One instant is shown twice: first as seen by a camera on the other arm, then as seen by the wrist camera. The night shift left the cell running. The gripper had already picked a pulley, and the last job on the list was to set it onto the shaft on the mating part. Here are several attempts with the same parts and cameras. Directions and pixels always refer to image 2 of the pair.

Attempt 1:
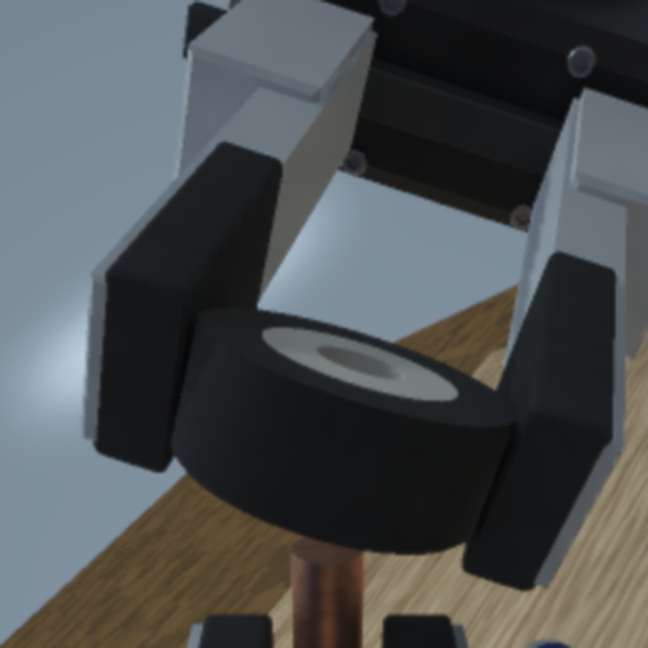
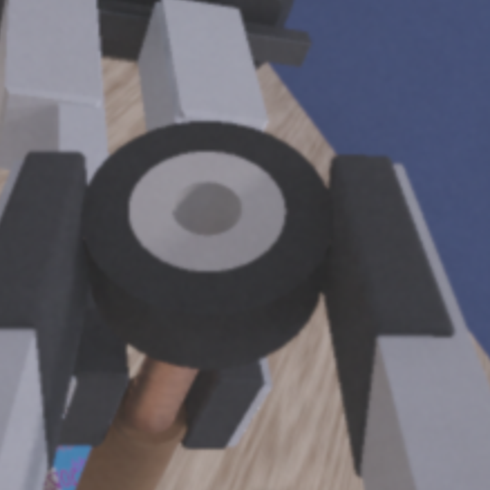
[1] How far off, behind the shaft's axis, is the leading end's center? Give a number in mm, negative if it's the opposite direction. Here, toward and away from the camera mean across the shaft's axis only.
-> 3

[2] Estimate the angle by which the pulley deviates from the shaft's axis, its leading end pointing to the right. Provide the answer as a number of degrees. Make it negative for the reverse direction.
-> 14

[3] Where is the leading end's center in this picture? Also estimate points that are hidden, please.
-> [206, 269]

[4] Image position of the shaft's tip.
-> [189, 321]

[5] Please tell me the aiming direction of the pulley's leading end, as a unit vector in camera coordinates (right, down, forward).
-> [0.01, 0.70, 0.72]

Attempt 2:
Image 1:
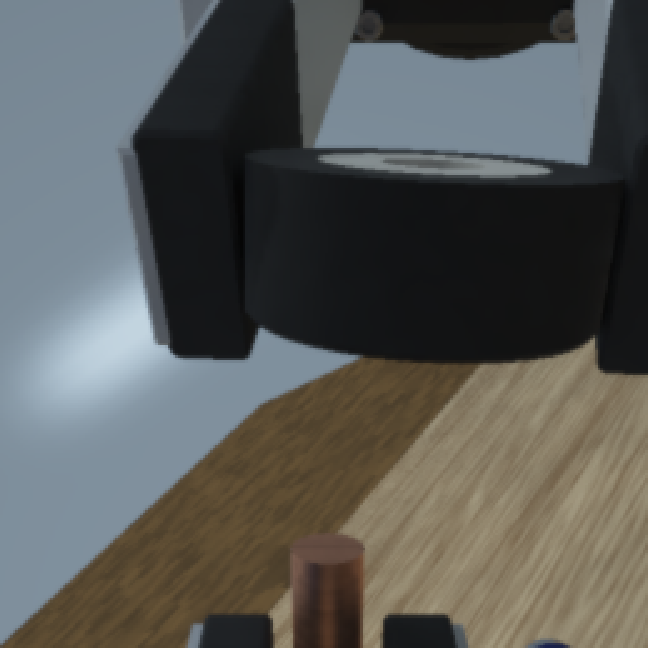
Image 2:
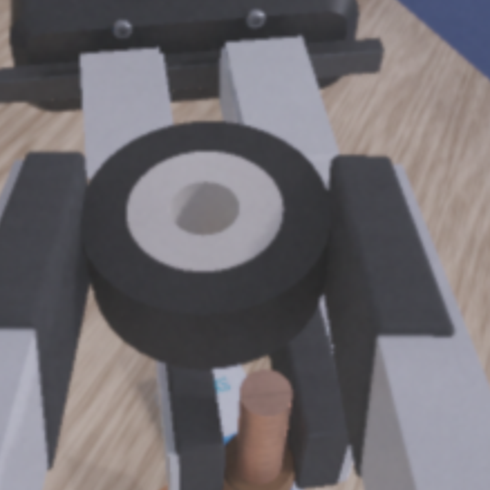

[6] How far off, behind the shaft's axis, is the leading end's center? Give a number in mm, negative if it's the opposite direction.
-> 4

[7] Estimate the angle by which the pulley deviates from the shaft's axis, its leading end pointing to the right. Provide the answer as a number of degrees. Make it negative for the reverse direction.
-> 2

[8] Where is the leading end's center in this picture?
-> [207, 269]

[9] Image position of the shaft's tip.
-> [265, 392]

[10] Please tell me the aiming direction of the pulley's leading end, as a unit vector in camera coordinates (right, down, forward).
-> [0.05, 0.70, 0.72]
